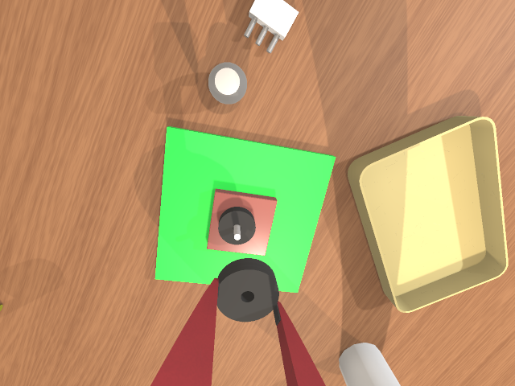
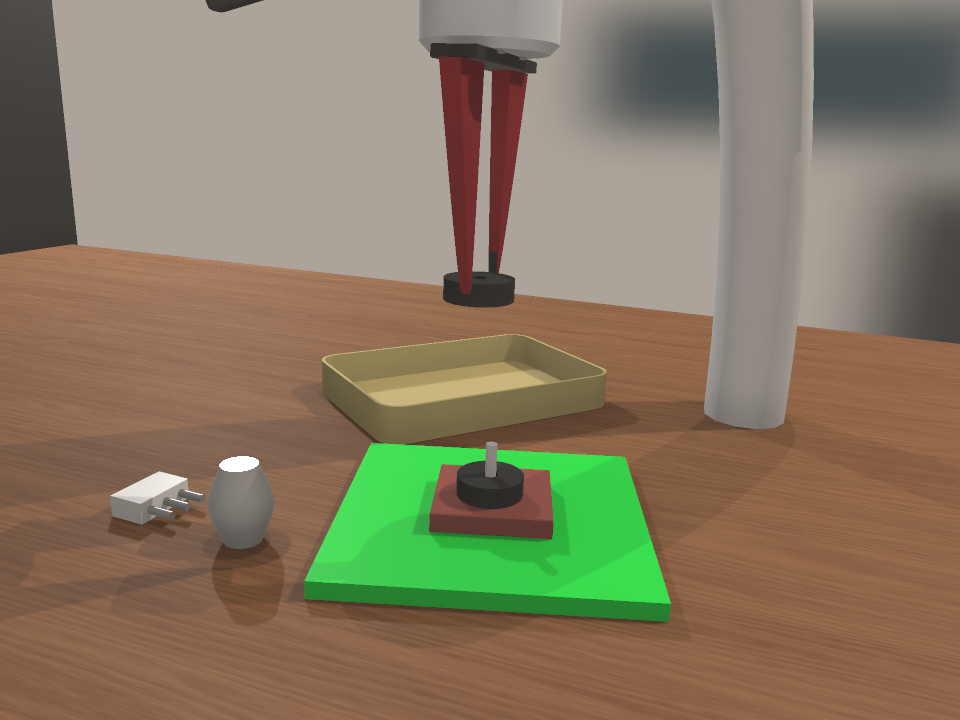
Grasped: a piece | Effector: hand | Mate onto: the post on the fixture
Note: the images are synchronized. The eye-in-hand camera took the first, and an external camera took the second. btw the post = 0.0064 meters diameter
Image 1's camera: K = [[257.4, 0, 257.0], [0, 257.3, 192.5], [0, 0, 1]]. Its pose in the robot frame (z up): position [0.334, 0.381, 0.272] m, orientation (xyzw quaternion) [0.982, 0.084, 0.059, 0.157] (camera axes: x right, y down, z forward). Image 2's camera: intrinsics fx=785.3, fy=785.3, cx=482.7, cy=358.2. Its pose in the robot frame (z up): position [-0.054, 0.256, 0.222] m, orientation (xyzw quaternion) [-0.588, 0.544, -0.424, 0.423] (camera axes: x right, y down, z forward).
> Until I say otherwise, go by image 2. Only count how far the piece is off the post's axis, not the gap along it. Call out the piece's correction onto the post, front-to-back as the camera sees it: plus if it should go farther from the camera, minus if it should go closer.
-3 mm

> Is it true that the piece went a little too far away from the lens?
Yes

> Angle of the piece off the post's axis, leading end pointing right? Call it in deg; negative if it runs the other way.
0

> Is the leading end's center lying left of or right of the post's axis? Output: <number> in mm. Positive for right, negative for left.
-11
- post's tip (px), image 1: [237, 237]
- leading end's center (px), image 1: [246, 283]
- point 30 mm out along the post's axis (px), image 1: [237, 254]
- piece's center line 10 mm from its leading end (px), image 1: [247, 294]
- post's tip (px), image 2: [491, 443]
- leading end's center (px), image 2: [478, 299]
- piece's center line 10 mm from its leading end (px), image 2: [479, 281]
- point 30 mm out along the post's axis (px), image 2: [494, 393]
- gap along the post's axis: 81 mm
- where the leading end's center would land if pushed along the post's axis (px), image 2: [473, 440]
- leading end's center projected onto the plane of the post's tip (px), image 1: [242, 227]

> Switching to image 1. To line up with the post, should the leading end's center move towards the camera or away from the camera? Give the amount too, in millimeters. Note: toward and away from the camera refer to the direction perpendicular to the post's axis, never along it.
away, 10 mm

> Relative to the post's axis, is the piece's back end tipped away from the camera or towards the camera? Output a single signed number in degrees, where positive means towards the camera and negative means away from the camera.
0

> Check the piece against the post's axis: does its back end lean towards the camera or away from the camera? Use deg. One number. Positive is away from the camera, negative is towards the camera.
0
